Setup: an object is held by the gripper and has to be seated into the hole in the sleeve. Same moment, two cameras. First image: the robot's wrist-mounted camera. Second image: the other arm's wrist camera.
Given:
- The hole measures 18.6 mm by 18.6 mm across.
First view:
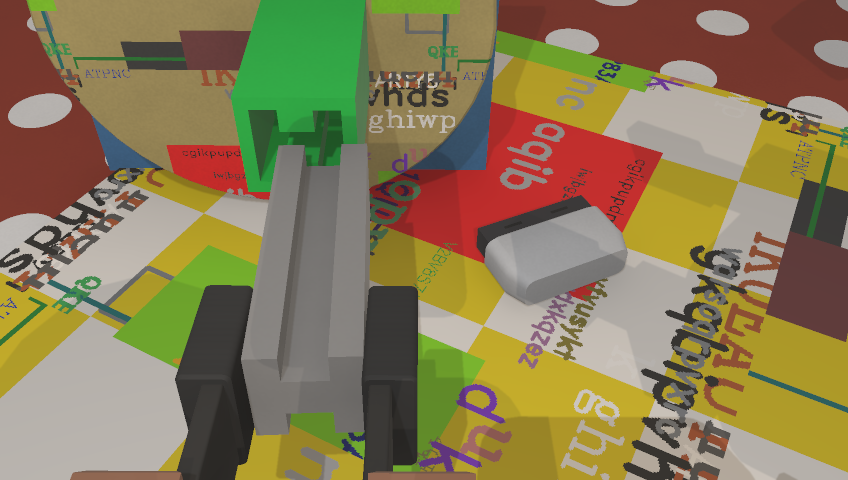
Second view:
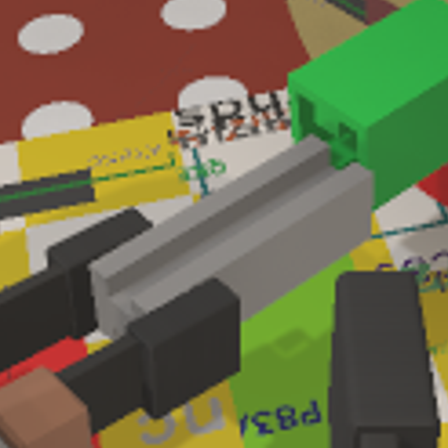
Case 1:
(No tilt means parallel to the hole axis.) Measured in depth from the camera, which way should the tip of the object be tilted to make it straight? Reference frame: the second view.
Toward the camera

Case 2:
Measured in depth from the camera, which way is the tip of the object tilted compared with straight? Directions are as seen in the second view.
Away from the camera

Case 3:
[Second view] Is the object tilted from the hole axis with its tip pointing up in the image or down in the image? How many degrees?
Down, 1.0°

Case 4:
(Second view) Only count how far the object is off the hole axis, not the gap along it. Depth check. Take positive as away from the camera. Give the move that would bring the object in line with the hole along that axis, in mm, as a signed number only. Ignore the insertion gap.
-2.7

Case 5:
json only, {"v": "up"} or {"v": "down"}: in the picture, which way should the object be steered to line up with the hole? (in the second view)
{"v": "up"}
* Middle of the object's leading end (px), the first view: [326, 180]
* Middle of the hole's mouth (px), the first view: [299, 147]
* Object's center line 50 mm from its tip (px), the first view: [311, 354]
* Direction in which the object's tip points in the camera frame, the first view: [-0.05, -0.63, 0.77]
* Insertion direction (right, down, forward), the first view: [0.00, -0.69, 0.72]
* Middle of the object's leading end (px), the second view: [341, 186]
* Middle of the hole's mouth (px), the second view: [328, 145]
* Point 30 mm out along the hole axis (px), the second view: [218, 214]
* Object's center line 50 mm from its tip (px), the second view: [159, 299]
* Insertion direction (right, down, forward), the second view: [0.77, -0.49, 0.41]
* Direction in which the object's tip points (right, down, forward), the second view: [0.75, -0.45, 0.49]
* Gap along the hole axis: 1.3 mm
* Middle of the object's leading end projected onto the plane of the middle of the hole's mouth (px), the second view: [346, 183]
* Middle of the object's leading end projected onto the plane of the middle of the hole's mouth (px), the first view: [326, 176]

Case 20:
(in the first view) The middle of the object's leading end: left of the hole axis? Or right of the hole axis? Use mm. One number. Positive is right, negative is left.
6.7

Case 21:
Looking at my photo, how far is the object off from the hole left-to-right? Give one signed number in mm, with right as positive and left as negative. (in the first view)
+6.7 mm
